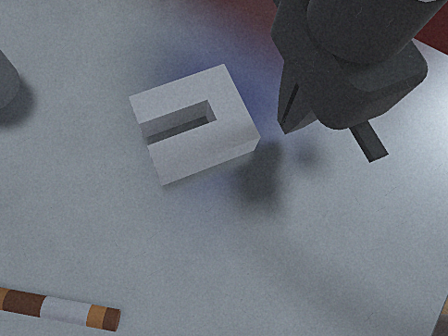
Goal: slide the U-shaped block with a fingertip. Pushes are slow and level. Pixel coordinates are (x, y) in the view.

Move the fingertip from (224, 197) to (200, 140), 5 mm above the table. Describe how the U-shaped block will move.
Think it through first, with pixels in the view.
In the view, it goes mostly up.
The center of mass is at (196, 123). Projected to the push's height, it's at (196, 128).
The push's line passes through the center of mass.
Pushing up, through the center of mass, slides it with almost no turn.
Answer: It slides along with almost no turn.
